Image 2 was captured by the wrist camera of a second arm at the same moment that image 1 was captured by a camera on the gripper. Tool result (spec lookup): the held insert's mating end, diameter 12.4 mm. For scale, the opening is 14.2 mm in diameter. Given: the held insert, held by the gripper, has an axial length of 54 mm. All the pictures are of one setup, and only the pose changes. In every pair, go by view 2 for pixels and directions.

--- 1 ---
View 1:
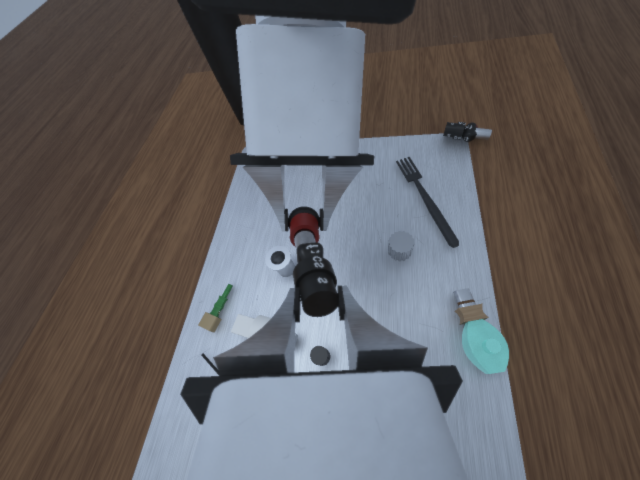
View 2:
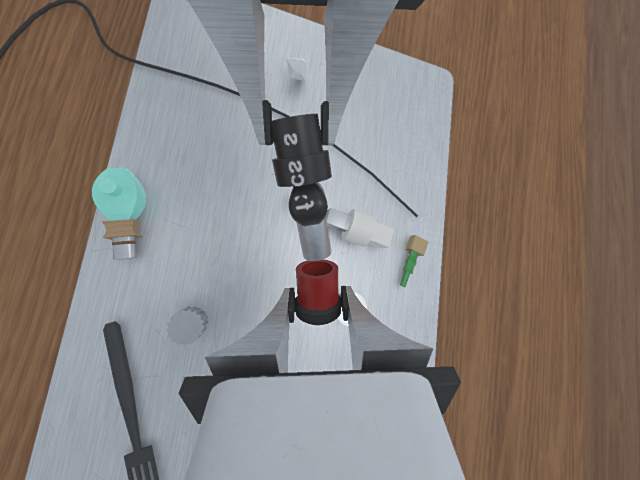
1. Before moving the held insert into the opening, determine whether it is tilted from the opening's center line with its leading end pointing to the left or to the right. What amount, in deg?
7 deg right
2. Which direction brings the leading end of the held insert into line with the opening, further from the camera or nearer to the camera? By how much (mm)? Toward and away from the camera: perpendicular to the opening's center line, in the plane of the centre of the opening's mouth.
5.1 mm further
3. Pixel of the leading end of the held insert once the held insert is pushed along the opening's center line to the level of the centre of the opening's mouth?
[318, 273]
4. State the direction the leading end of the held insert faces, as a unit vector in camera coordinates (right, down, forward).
[0.15, 0.92, 0.36]
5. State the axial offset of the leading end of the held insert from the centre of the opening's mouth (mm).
9.1

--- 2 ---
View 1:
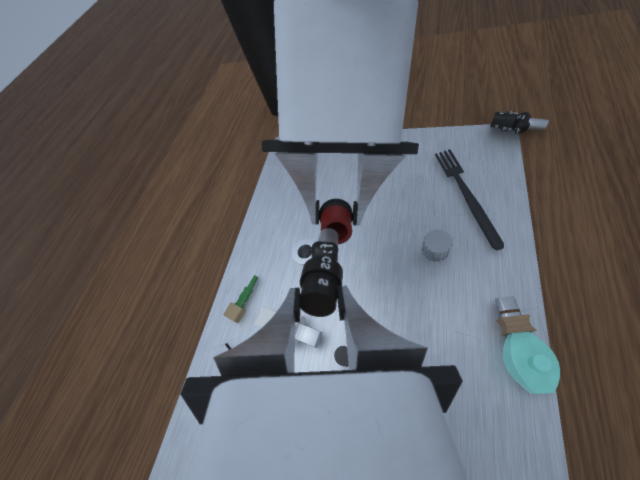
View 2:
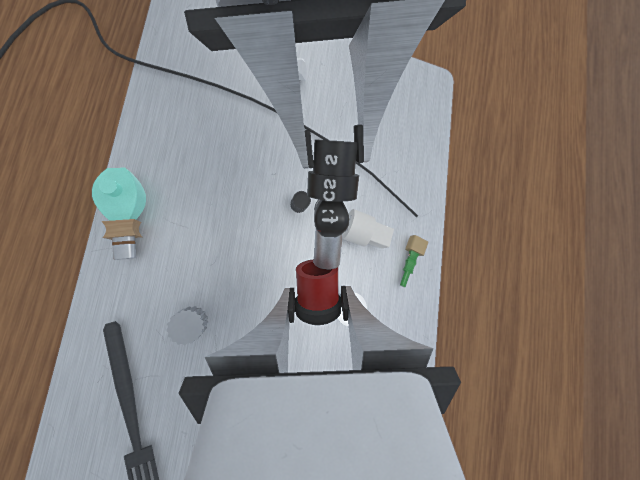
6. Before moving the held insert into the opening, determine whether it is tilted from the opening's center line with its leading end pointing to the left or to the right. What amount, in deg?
5 deg left
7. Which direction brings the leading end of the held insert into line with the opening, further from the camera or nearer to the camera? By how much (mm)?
3.0 mm nearer
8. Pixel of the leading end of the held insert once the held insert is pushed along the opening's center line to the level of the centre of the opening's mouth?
[326, 265]
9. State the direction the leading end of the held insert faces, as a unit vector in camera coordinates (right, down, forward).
[-0.06, 0.94, 0.34]
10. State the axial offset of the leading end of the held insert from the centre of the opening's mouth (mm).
0.7
